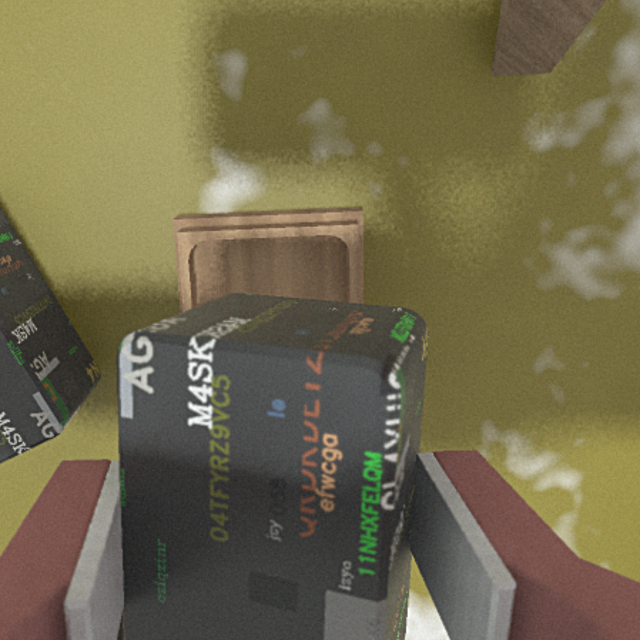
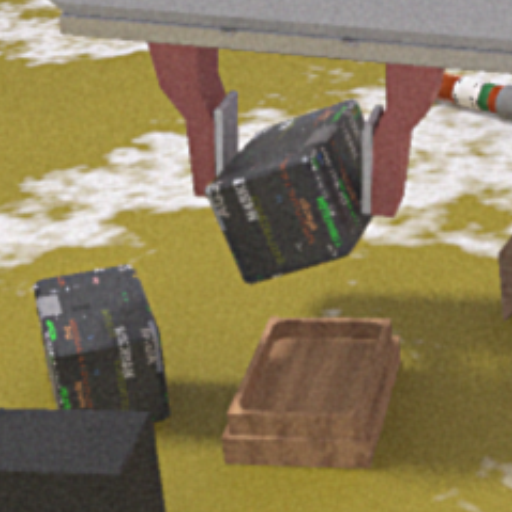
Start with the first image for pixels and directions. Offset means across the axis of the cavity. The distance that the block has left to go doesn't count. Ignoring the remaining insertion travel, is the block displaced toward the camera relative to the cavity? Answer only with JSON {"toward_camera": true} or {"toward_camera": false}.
{"toward_camera": false}
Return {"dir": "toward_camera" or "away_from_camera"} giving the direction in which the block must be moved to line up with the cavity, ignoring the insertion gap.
{"dir": "toward_camera"}
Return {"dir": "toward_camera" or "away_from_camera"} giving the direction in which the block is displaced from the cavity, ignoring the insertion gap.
{"dir": "away_from_camera"}
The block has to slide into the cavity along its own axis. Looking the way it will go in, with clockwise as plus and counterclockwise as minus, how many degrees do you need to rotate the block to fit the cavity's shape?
-3°
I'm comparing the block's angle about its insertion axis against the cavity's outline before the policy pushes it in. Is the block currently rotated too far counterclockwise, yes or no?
No.
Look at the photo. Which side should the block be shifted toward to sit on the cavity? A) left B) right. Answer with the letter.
A
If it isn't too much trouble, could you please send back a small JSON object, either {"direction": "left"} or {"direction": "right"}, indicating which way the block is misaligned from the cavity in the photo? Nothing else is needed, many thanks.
{"direction": "right"}
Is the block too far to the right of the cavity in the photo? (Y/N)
Y
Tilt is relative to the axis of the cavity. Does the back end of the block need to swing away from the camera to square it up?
Yes
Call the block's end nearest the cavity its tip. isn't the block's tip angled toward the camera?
no
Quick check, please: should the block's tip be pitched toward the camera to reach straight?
Yes
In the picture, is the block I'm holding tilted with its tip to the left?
No
